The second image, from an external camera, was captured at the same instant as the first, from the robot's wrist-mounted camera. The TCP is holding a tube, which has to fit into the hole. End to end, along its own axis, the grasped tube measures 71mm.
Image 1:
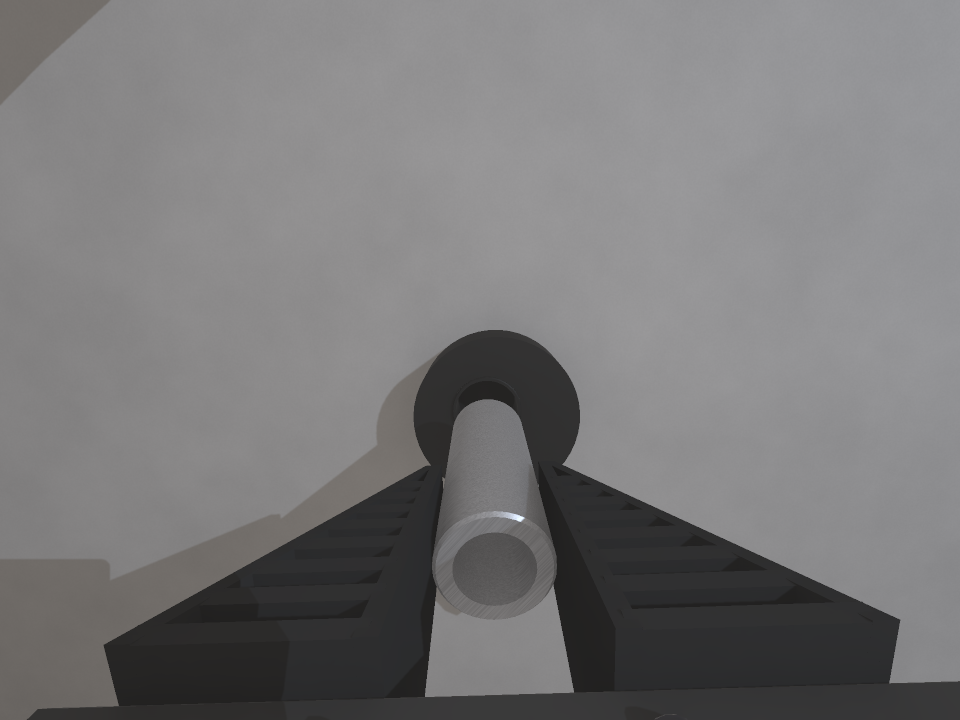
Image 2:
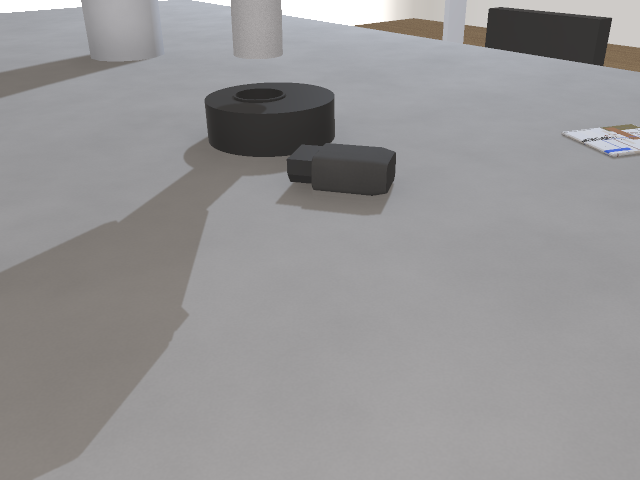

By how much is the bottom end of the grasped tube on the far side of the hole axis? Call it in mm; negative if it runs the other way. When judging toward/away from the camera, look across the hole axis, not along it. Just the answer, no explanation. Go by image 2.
-1.0
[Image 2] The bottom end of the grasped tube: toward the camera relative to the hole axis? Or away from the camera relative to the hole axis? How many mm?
Toward, 1.0 mm
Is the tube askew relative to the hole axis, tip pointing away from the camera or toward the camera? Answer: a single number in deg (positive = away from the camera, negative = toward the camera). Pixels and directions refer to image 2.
+1
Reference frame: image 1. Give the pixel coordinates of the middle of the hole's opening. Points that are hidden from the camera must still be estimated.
(486, 411)
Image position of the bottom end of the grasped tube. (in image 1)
(487, 432)
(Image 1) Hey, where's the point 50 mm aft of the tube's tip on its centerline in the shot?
(491, 510)
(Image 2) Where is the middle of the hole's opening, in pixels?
(259, 93)
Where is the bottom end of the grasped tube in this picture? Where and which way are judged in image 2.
(258, 54)
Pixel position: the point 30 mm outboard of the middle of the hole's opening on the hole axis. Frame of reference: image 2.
(255, 36)
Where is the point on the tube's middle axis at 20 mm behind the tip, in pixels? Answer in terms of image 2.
(256, 14)
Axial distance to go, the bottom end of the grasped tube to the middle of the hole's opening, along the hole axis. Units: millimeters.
21.1 mm
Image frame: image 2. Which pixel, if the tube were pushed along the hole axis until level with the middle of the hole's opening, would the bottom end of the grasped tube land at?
(260, 94)
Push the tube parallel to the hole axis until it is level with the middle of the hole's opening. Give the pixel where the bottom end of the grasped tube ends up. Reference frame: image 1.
(487, 413)
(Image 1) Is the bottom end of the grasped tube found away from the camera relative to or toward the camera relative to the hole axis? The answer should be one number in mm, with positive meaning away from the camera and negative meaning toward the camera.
+1.2
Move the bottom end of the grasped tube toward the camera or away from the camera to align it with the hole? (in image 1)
Toward
